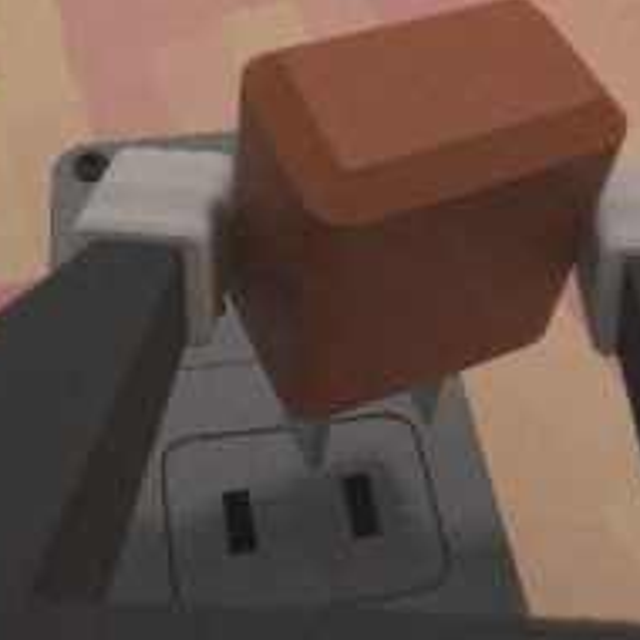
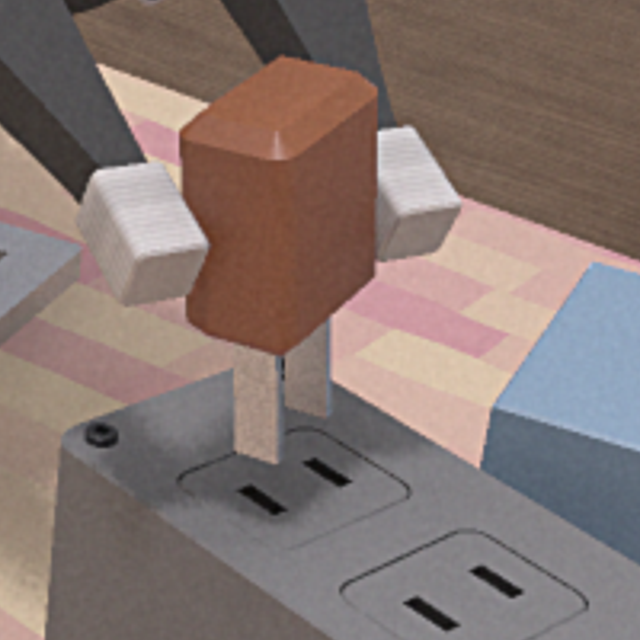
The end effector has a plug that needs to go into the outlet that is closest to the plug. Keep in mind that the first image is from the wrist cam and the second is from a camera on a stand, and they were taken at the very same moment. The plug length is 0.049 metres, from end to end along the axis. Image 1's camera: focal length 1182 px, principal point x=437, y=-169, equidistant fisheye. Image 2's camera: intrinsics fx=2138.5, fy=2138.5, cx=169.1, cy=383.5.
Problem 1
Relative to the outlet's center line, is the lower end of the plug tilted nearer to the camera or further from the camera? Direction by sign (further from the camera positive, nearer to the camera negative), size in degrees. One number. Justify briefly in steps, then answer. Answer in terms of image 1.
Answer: Lower end at x=361, y=422
30 mm back along its center line: x=403, y=244
If it were straight, that would be at x=354, y=230
The difference has a component of 16.2 px nearer to the camera
At about 9.64 px/mm, that's 16.2 / 9.64 = 1.7 mm
Its top leans asin(1.7 / 30) = 3° that way, so its lower end points further from the camera
Final answer: +3
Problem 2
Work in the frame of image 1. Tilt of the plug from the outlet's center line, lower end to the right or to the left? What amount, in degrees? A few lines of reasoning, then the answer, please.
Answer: Lower end at x=361, y=422
30 mm back along its center line: x=403, y=244
If it were straight, that would be at x=354, y=230
The difference has a component of 47.5 px to the right
At about 12.73 px/mm, that's 47.5 / 12.73 = 3.7 mm
Its top leans asin(3.7 / 30) = 7° that way, so its lower end points to the left
Final answer: 7 degrees left
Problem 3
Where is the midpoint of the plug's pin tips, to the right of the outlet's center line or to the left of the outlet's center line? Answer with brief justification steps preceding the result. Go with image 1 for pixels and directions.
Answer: Lower end at x=361, y=422, outlet at x=300, y=514
Gap along the axis ≈ 12.3 mm
Pushed straight in, it lands at x=364, y=480
Its miss has a component of 66.4 px to the right
Scale that way ≈ 9.64 px/mm
Offset = 66.4 / 9.64 = 6.9 mm
Final answer: right
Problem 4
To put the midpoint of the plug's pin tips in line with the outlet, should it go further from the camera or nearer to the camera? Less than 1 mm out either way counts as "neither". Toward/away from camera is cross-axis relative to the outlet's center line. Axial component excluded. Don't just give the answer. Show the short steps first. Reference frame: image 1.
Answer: Image 1: lower end at x=361, y=422, outlet at x=300, y=514
Image 2: lower end at x=284, y=434, outlet at x=294, y=486
Let g be the gap along the axis, d the offset away from image 1's camera, and s the offset to the right in image 1
s ≈ 6.9 mm
In image 1 it looks 8.4 mm out along the axis: 0.45 g + 0.89 d - 0.05 s = 8.4
In image 2 it looks 6.5 mm out along the axis: 0.85 g - 0.38 d - 0.37 s = 6.5
Solving: g = 12.3 mm, d = 3.6 mm
Final answer: nearer
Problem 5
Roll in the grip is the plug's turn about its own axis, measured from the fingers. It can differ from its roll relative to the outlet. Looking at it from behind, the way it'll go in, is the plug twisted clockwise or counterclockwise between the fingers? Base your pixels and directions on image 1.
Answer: counterclockwise
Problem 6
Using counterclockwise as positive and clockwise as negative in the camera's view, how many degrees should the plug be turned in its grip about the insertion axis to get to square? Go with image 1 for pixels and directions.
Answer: -28°
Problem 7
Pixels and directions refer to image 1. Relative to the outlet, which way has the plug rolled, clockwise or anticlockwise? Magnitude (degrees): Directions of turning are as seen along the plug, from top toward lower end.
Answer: 15 degrees anticlockwise
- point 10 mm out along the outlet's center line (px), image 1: x=294, y=469
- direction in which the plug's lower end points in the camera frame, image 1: [-0.16, 0.83, 0.53]
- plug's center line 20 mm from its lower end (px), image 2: x=282, y=303
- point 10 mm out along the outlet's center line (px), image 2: x=304, y=424
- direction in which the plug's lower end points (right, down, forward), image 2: [0.04, 0.85, 0.52]
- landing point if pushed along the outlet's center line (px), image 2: x=273, y=512
